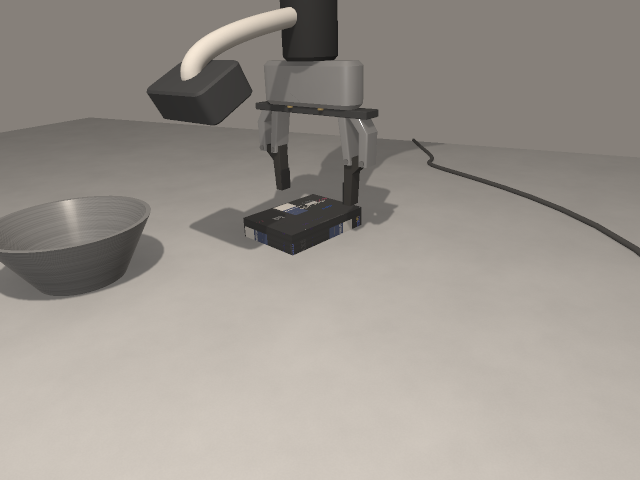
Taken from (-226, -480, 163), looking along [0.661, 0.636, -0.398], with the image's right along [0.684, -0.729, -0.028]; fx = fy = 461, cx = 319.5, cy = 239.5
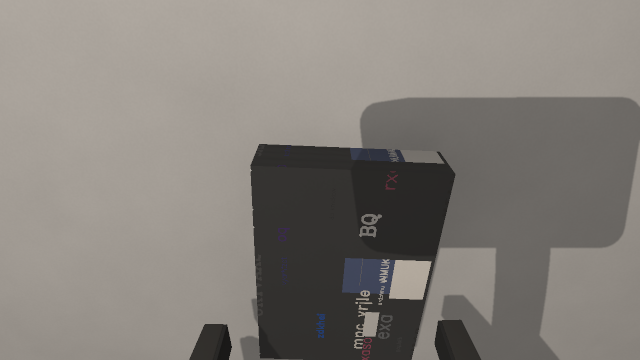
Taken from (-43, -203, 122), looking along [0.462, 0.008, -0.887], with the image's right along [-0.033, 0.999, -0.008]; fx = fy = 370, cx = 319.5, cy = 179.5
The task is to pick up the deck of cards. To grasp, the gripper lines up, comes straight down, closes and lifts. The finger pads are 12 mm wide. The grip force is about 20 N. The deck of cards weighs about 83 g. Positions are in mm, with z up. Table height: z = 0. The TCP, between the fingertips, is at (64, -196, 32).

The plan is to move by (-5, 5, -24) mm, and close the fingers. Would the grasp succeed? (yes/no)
yes
